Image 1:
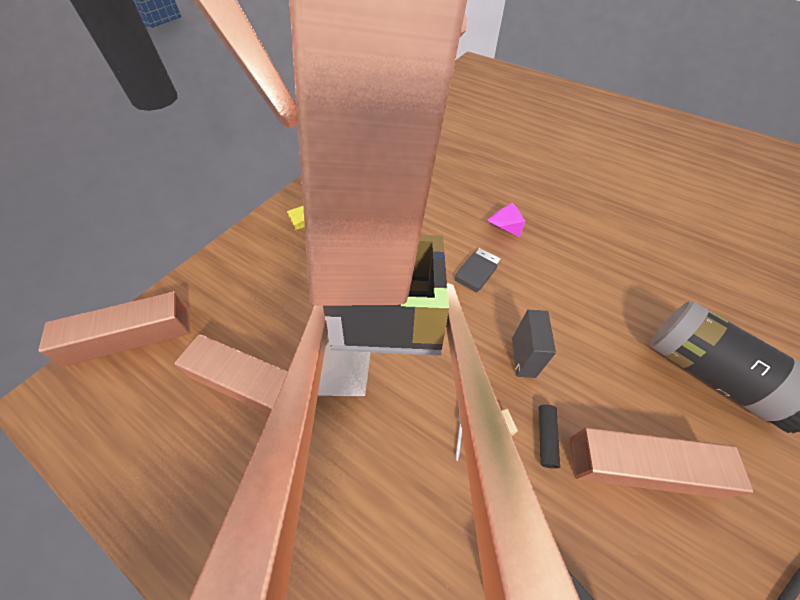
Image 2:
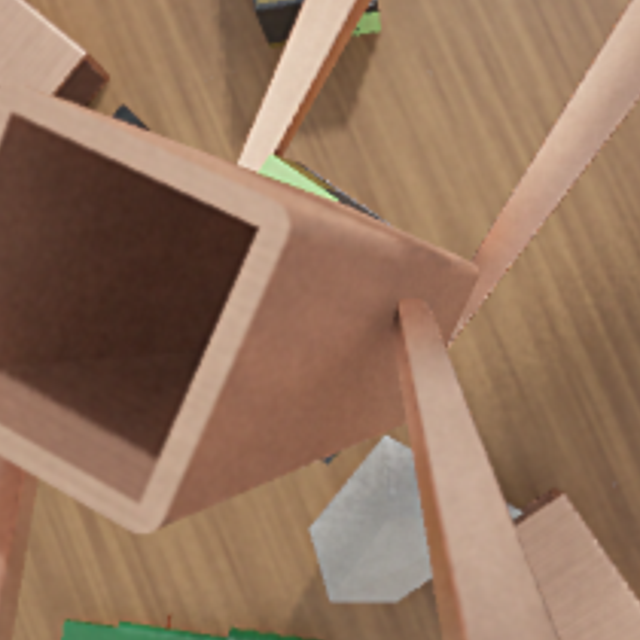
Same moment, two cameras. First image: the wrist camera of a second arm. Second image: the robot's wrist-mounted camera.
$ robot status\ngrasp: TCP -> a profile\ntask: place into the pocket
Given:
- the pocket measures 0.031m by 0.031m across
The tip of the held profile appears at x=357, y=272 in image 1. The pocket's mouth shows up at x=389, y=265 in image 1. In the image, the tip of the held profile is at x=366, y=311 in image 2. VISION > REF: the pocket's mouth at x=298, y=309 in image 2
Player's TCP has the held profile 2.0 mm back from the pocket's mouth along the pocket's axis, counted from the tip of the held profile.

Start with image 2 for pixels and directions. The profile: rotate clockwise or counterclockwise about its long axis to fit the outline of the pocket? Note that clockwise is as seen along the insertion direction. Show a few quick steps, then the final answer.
Across its tip, its midline runs from x=331, y=389 to x=403, y=231
Matched to the pocket, that would run from x=318, y=381 to x=416, y=238
So it's rolled about 10° counterclockwise
Answer: clockwise
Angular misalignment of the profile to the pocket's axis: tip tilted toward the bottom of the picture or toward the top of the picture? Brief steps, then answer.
Tip at x=366, y=311
50 mm back along its center line: x=271, y=309
If it were straight, that would be at x=302, y=333
The difference has a component of 24.1 px toward the top of the picture
At about 7.77 px/mm, that's 24.1 / 7.77 = 3.1 mm
Its back end leans asin(3.1 / 50) = 4° that way, so its tip points toward the bottom of the picture
Answer: down
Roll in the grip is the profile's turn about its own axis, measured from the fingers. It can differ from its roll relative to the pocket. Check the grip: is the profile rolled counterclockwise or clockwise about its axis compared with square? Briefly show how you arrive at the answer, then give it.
Across its tip, its midline runs from x=331, y=389 to x=403, y=231
Square in the fingers, that would run from x=366, y=398 to x=366, y=223
So it's rolled about 25° clockwise
Answer: clockwise
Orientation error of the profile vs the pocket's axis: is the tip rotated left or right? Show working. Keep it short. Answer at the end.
Tip at x=366, y=311
50 mm back along its center line: x=271, y=309
If it were straight, that would be at x=302, y=333
The difference has a component of 31.0 px left
At about 7.57 px/mm, that's 31.0 / 7.57 = 4.1 mm
Its back end leans asin(4.1 / 50) = 5° that way, so its tip points right
Answer: right
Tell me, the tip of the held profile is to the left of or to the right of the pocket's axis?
right
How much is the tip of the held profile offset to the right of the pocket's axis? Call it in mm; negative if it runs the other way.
12.4
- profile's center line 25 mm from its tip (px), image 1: x=361, y=206
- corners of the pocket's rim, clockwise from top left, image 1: x=351, y=238, x=432, y=241, x=434, y=298, x=338, y=293
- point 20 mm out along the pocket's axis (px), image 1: x=389, y=215
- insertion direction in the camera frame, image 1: [-0.02, 0.72, 0.70]
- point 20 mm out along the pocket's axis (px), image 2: x=270, y=317
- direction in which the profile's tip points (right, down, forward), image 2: [0.32, -0.01, 0.95]
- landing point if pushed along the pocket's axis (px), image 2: x=368, y=310
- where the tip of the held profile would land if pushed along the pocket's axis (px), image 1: x=357, y=277
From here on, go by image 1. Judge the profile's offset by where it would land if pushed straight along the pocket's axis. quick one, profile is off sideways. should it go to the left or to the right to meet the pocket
to the right
